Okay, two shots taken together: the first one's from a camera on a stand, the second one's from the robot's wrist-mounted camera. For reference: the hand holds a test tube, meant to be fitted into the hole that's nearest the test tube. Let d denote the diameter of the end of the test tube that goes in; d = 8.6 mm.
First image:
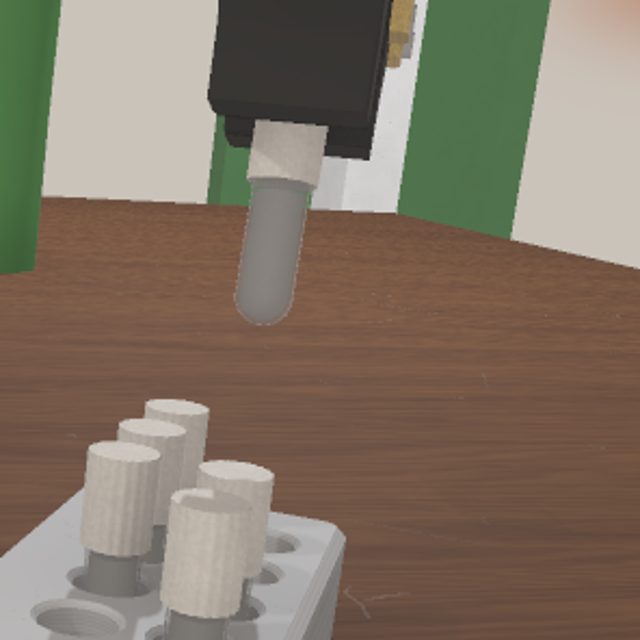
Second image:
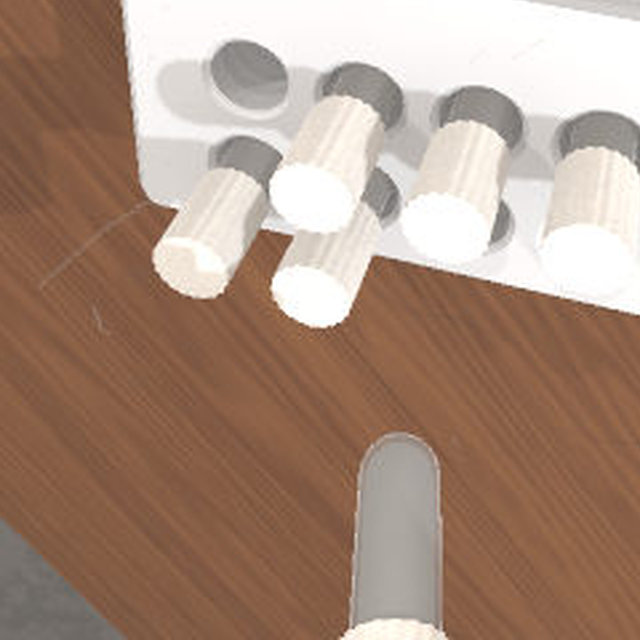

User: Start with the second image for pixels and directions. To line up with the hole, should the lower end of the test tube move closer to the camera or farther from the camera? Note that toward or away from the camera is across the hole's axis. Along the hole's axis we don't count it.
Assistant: Farther
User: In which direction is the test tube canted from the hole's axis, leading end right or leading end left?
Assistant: Left
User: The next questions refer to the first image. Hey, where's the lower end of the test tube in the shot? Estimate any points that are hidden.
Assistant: (259, 324)
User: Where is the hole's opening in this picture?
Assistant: (241, 568)
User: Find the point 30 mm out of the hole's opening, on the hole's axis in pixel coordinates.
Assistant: (265, 384)
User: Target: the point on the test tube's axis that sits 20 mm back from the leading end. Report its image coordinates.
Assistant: (280, 194)
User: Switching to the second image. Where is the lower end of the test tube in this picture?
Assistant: (400, 441)
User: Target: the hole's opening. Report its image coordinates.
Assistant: (468, 219)
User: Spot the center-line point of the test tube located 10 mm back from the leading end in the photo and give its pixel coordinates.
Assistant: (398, 529)
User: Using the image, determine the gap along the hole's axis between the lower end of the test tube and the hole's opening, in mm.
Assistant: 38.9
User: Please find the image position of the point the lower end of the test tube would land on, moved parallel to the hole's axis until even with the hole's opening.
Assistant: (472, 209)
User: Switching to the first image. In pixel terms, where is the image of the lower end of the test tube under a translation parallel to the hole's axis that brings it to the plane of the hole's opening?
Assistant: (228, 565)
